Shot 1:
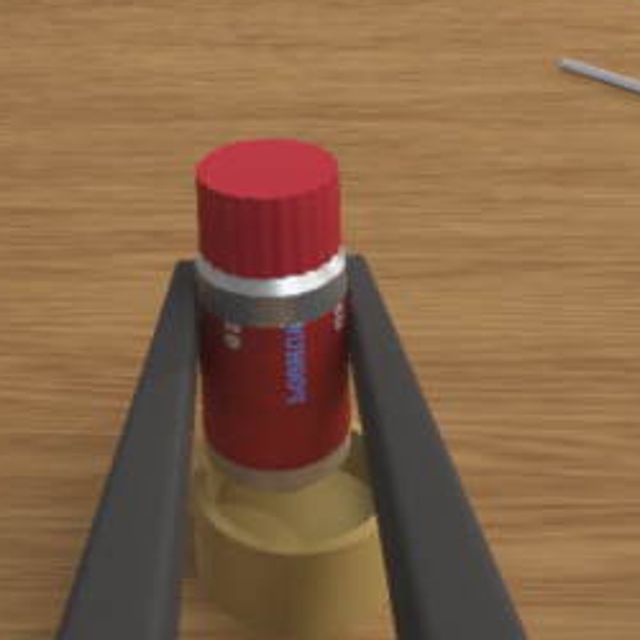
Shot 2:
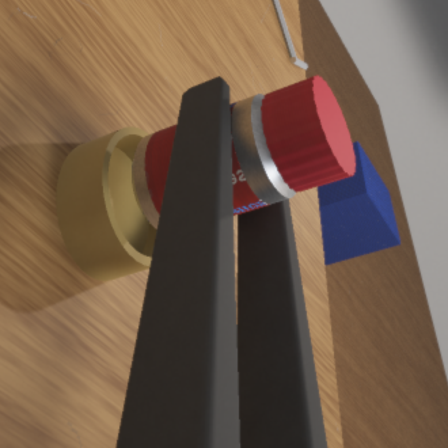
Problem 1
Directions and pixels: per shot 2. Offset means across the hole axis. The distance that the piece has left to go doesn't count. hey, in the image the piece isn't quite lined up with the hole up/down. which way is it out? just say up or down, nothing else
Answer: up
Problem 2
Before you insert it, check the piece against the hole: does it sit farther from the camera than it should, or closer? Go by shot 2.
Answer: Closer
